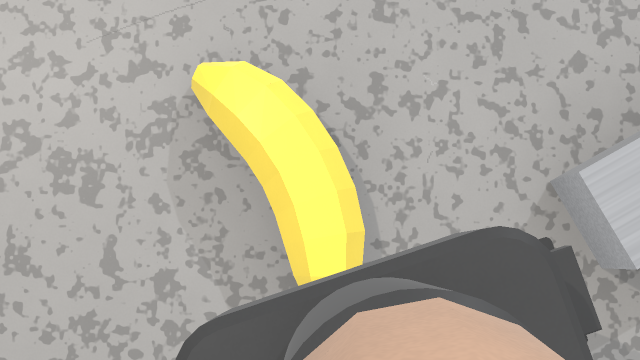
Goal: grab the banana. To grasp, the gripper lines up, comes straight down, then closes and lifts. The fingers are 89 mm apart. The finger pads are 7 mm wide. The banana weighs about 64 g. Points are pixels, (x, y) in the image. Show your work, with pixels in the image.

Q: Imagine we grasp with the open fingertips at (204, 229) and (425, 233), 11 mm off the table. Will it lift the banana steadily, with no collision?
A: Way in: clear.
The fingers overlap it by 18 mm from their tips.
Width at the pads: 34 mm
Once gripped, the pads press on it about 10° from head-on.
Weight: about 64 g
Center of mass: (290, 171), 30 mm horizontally from the middle of where it's gripped
The pads can hold that.
Answer: Yes.
